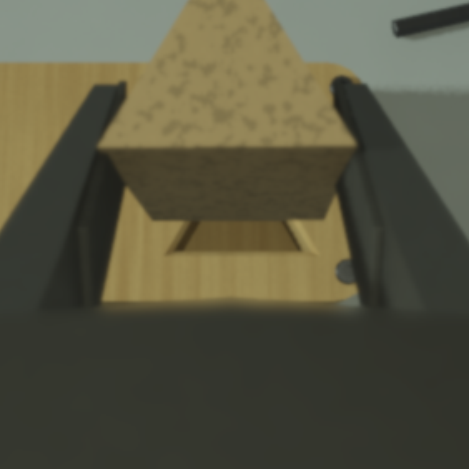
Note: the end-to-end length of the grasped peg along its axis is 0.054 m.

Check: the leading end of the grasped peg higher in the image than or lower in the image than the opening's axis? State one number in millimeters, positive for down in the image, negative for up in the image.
0.0

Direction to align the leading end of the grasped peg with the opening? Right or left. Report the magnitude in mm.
Right, 1.0 mm

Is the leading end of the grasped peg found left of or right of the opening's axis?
Left

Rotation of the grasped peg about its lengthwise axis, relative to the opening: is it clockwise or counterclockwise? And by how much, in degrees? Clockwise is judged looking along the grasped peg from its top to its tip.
0 degrees

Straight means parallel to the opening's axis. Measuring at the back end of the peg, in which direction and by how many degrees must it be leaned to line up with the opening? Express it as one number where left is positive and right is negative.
-2°

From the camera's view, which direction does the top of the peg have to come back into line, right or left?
Right

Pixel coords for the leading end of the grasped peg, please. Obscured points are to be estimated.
[238, 172]

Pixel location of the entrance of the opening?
[241, 211]

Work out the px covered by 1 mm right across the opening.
5.1

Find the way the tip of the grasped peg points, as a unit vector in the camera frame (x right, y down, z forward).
[0.04, 0.27, 0.96]

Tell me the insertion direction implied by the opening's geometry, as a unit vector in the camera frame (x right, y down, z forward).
[0.01, 0.27, 0.96]

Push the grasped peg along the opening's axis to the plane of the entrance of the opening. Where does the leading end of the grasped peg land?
[236, 210]

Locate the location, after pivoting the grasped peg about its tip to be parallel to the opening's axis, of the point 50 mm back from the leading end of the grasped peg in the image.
[241, 86]

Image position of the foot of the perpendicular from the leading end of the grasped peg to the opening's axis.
[244, 172]
